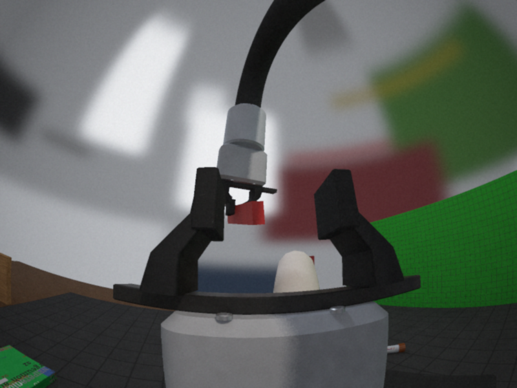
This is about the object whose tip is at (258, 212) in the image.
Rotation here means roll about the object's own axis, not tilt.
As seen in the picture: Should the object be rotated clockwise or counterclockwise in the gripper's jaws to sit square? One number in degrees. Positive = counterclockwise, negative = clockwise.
-10
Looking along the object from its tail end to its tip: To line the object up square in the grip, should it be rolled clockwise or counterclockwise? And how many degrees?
10° counterclockwise
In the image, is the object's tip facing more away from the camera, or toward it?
toward
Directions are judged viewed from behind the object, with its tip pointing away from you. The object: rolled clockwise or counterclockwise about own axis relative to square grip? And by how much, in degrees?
10° clockwise
